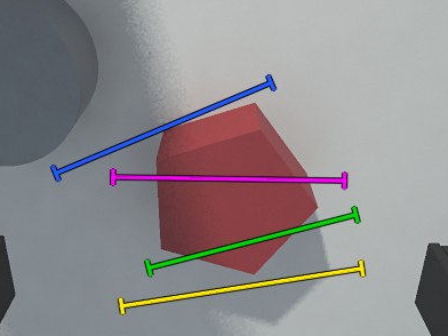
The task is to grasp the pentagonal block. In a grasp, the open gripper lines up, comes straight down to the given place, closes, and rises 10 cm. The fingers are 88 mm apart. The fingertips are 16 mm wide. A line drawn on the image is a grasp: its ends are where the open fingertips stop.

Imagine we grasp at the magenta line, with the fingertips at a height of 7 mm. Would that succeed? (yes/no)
yes
